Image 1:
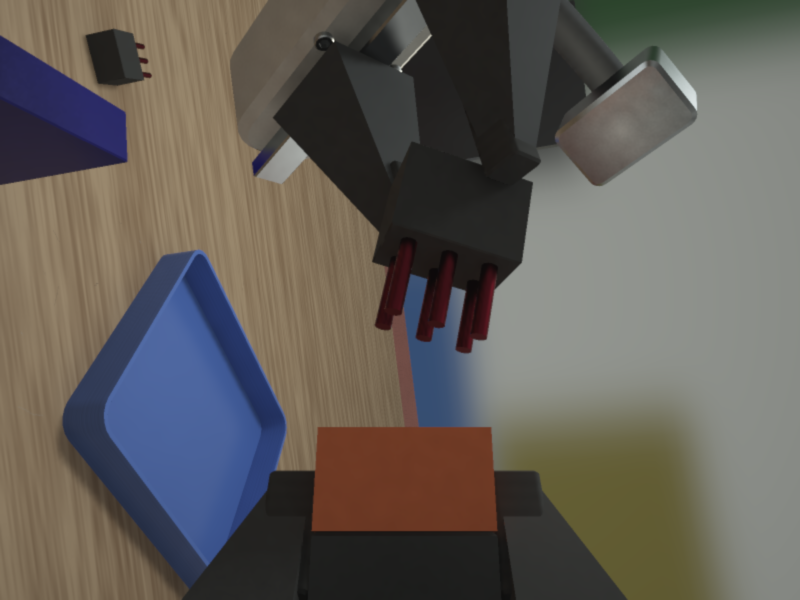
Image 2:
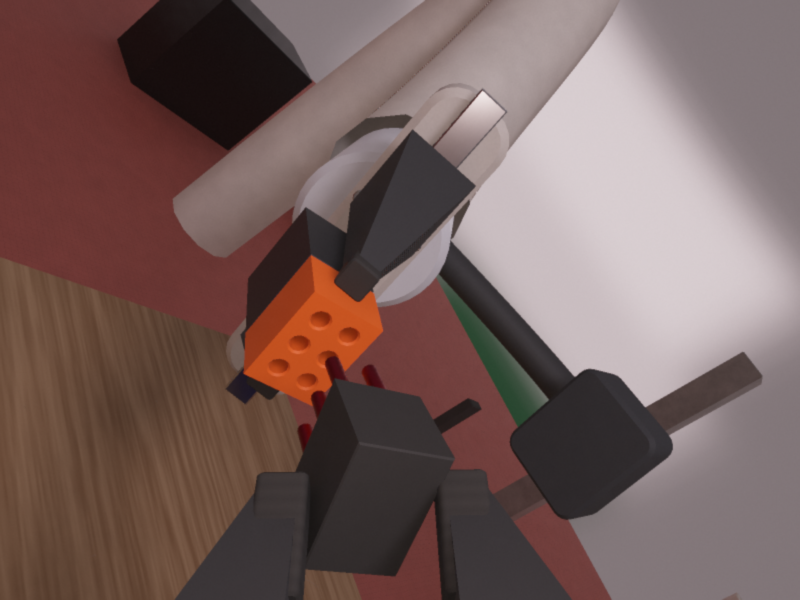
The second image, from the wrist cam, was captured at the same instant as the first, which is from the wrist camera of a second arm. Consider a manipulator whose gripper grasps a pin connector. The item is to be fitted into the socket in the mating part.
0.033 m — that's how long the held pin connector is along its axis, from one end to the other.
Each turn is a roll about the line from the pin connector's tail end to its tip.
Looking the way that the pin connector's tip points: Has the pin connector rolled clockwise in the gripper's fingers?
yes
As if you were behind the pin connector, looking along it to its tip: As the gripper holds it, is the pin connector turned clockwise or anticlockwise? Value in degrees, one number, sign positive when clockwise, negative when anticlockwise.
23
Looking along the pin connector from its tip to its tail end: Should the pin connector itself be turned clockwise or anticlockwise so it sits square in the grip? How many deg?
23° clockwise
